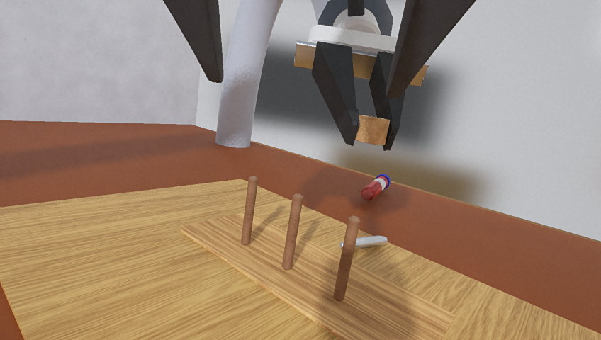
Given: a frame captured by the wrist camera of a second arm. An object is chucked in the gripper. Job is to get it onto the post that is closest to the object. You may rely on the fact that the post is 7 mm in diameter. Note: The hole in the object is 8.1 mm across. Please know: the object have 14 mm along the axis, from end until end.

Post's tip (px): (354, 217)
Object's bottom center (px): (369, 141)
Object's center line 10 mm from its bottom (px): (372, 123)
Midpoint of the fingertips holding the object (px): (372, 137)
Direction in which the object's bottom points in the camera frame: [-0.15, 0.96, 0.22]
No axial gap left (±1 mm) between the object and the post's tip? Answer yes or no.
No
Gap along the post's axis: 43.4 mm
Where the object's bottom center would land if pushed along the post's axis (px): (354, 214)
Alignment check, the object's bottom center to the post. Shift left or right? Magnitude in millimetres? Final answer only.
Right, 0.4 mm
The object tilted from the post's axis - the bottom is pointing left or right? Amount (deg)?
0 degrees
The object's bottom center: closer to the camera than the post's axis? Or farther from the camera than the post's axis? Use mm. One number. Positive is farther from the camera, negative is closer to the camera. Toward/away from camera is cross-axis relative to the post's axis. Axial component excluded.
4.1
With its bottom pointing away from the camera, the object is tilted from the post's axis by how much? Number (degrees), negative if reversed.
0
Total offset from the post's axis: 4.1 mm
